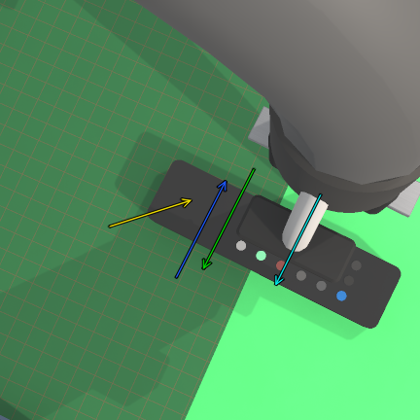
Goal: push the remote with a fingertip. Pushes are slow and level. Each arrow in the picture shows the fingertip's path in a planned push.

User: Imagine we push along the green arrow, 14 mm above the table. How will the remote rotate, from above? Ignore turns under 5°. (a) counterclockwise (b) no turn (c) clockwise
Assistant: a
